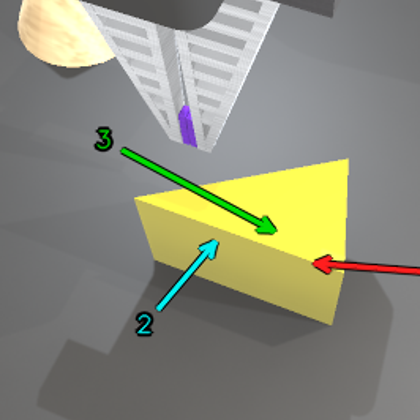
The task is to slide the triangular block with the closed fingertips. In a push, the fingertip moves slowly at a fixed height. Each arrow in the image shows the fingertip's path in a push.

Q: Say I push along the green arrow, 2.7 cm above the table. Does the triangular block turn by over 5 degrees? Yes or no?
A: Yes
